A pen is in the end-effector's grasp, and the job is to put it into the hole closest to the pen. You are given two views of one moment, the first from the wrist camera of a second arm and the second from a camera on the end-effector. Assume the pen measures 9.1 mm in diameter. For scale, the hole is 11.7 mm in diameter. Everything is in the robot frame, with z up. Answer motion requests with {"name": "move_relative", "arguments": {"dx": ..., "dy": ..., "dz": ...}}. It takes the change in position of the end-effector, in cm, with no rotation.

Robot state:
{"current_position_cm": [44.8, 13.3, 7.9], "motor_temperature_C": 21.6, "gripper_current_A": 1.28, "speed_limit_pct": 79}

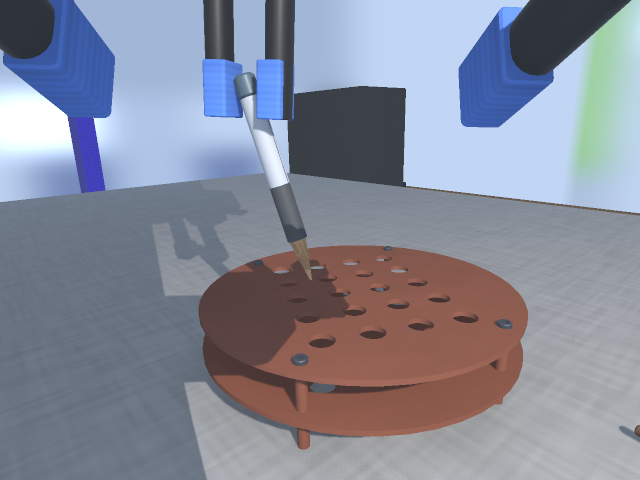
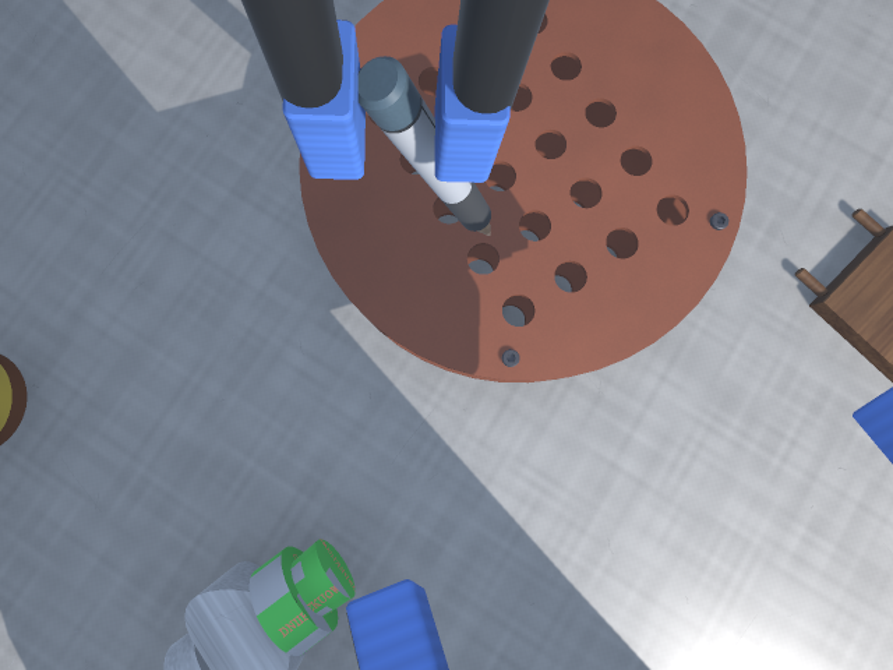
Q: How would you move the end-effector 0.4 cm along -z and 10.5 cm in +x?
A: {"name": "move_relative", "arguments": {"dx": 10.5, "dy": 0.0, "dz": -0.4}}
